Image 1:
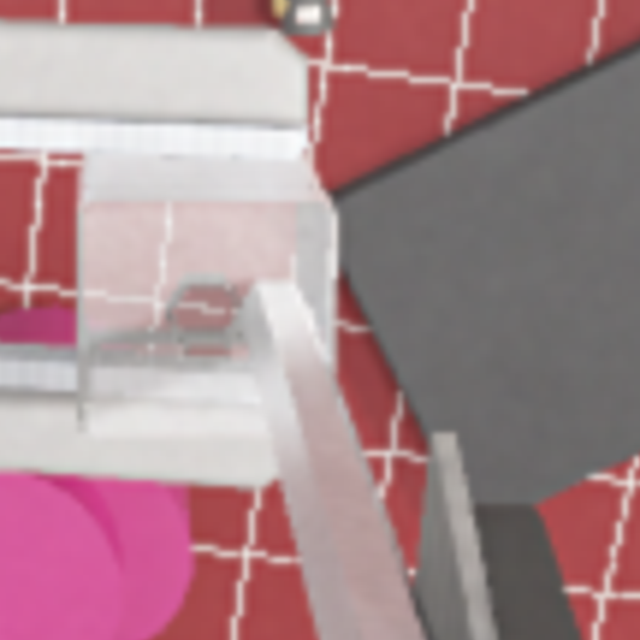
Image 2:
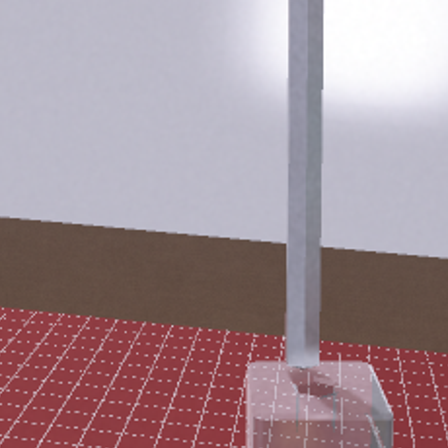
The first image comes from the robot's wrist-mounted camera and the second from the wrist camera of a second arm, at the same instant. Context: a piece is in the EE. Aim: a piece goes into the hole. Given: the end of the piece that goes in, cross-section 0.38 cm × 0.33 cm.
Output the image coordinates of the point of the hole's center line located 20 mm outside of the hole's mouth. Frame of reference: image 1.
(226, 431)
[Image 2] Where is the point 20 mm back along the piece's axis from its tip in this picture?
(304, 171)
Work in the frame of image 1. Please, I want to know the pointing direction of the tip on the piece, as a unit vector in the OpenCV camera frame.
[0.00, -0.26, 0.96]
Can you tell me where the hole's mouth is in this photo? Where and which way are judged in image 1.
(207, 323)
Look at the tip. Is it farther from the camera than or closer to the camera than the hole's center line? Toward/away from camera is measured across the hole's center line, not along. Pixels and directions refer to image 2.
Farther
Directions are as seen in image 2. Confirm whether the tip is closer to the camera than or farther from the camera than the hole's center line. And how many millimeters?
3.3 mm farther
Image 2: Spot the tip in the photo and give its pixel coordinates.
(302, 363)
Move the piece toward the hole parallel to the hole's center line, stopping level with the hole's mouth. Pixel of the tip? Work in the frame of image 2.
(302, 373)
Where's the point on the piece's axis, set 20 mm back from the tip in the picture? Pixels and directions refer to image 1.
(306, 413)
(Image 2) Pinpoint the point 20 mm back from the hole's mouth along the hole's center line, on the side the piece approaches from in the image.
(319, 188)
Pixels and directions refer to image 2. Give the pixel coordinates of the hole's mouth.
(316, 386)
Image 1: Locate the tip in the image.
(273, 309)
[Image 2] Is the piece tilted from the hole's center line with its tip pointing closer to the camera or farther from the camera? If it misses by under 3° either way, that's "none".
none
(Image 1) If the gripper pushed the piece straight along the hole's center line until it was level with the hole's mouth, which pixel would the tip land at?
(271, 304)
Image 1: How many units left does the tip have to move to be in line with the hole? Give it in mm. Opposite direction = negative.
3.4
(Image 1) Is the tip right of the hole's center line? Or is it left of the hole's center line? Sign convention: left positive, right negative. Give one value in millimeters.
-3.4
